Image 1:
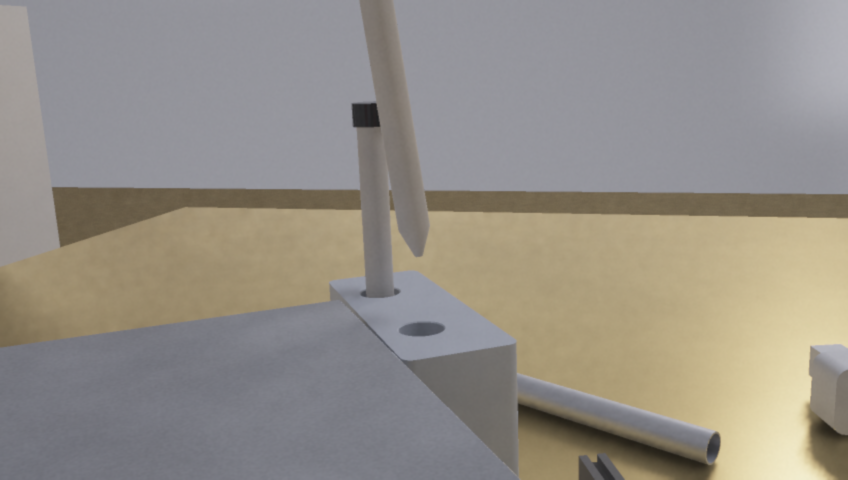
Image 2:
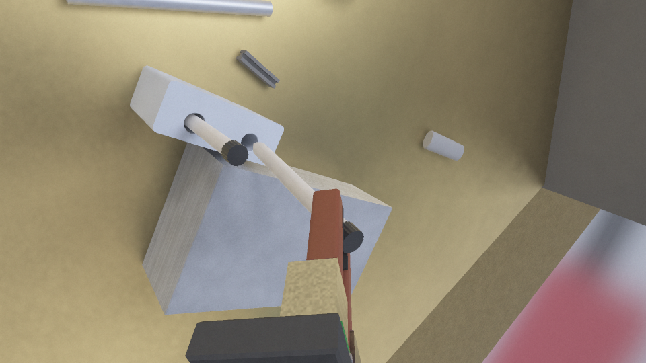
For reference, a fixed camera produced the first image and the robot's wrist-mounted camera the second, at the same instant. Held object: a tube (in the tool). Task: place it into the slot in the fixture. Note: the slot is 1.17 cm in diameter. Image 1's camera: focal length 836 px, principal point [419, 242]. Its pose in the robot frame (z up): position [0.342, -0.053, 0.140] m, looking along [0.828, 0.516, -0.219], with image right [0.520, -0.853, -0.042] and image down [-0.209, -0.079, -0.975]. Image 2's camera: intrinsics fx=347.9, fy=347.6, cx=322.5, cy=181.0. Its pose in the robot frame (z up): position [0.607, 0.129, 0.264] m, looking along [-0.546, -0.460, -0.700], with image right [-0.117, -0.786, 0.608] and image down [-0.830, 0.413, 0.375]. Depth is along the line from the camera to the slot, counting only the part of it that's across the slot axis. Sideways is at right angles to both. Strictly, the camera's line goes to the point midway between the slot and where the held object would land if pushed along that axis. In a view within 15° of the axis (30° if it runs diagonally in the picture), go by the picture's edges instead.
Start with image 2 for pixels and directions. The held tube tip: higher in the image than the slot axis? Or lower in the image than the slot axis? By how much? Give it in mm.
1.0 mm higher

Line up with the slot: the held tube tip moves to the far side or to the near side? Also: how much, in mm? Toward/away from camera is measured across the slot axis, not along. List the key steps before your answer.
Image 2: tip at [254, 144], slot at [249, 142]
Image 1: tip at [418, 256], slot at [421, 328]
Let g be the gap along the axis, d the offset away from image 2's camera, and s the offset downward in image 2
s ≈ -1.0 mm
In image 2 it looks 2.9 mm out along the axis: 0.53 g + 0.85 d = 2.9
In image 1 it looks 18.5 mm out along the axis: 0.95 g - 0.32 d - 0.04 s = 18.5
Solving: g = 17.0 mm, d = -7.2 mm
Final answer: 7.2 mm to the far side

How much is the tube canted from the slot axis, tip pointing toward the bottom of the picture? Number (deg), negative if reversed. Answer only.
-7

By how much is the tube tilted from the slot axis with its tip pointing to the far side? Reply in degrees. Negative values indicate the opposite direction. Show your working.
Tip at [254, 144]
50 mm back along its center line: [293, 182]
If it were straight, that would be at [303, 175]
The difference has a component of 4.0 px to the near side
At about 1.55 px/mm, that's 4.0 / 1.55 = 2.6 mm
Its rear end leans asin(2.6 / 50) = 3° that way, so its tip points to the far side
Final answer: 3

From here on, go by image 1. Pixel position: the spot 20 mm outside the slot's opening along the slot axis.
[418, 251]

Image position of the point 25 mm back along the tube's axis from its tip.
[402, 160]

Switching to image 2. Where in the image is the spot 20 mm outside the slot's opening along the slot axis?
[265, 152]

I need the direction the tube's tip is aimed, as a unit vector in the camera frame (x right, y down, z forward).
[-0.51, -0.45, 0.73]

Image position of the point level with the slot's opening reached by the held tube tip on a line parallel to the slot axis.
[241, 135]

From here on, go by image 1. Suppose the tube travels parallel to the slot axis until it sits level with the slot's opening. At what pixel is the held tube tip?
[421, 319]

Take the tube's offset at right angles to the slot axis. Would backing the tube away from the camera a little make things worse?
Yes

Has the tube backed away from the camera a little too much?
Yes
